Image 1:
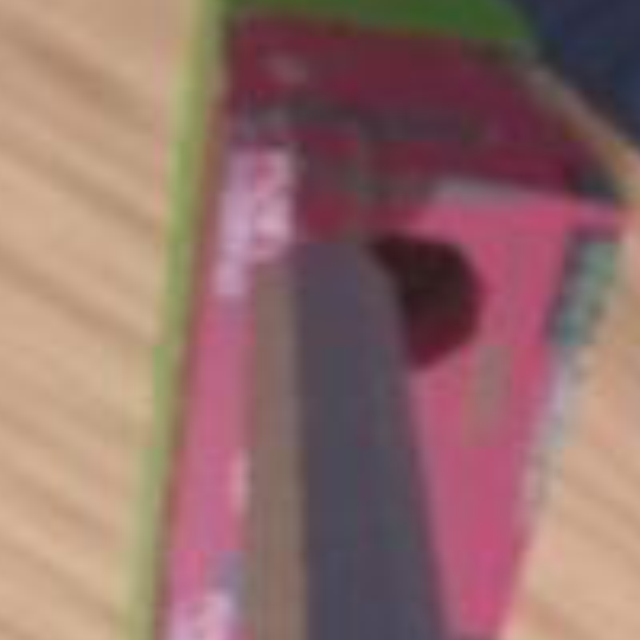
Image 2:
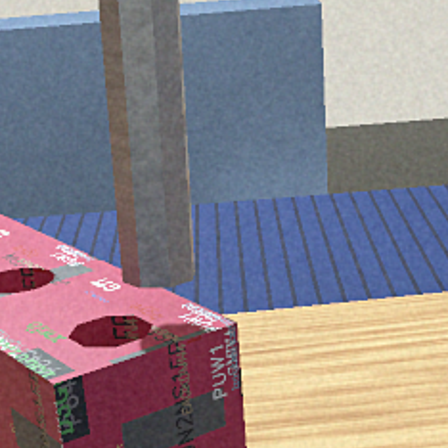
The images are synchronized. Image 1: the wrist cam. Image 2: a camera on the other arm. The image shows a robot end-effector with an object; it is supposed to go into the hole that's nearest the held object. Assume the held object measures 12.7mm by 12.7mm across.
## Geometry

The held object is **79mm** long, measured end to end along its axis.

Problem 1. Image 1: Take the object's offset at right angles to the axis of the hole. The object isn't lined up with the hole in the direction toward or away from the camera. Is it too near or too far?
Too near
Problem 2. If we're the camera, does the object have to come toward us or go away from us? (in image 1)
away from us
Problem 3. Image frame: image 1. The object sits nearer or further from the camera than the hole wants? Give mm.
Nearer, 6 mm.
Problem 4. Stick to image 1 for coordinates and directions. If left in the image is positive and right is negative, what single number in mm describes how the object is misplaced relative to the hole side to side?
+8 mm
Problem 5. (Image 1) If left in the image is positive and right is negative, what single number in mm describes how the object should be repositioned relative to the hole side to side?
-8 mm
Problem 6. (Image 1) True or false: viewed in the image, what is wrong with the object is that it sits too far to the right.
False
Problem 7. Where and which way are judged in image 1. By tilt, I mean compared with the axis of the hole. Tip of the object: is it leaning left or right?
Right.
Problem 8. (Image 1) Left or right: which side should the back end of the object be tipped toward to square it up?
Right
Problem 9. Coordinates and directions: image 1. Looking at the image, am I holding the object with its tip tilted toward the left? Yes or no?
No
